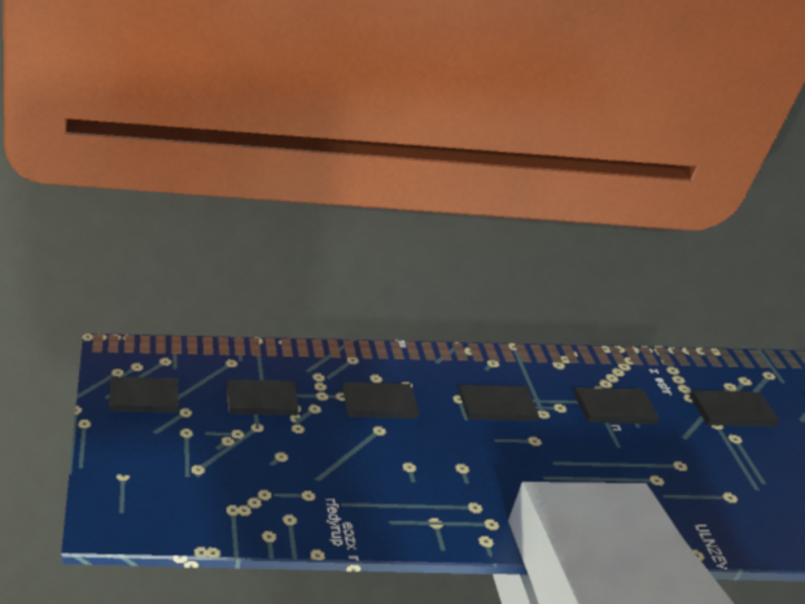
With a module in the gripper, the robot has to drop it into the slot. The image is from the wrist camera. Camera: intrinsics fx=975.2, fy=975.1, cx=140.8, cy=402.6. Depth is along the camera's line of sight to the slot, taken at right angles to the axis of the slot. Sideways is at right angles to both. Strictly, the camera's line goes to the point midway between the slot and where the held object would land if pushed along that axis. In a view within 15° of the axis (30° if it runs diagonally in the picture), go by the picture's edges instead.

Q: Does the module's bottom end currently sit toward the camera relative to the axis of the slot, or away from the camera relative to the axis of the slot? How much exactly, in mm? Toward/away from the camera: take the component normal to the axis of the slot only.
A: Away, 8.8 mm
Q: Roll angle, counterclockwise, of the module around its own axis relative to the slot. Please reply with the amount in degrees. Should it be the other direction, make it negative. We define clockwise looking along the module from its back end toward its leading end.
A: 3.6
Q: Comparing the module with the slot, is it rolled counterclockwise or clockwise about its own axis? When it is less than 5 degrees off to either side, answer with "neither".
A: neither
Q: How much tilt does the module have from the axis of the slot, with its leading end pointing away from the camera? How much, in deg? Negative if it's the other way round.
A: -1.3
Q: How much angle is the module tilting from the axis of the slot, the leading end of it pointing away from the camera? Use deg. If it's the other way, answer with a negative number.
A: -1.3
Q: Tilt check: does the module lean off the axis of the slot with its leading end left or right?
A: Right
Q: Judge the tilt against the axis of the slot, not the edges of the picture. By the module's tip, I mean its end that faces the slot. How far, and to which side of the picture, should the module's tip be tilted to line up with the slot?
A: 1.9° to the left
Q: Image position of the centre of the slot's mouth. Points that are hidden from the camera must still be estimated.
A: (385, 150)
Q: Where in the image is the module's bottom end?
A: (467, 346)
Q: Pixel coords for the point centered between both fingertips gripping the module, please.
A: (562, 521)
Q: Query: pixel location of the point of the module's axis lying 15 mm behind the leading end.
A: (497, 424)
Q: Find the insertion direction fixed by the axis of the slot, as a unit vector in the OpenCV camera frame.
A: [0.00, -0.63, 0.77]
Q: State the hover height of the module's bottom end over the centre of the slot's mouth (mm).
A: 41.2 mm
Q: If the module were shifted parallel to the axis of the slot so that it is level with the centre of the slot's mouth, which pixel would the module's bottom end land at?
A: (401, 196)
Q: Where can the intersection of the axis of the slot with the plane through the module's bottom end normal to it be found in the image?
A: (450, 293)
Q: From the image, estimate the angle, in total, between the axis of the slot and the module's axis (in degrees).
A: 2.3 degrees
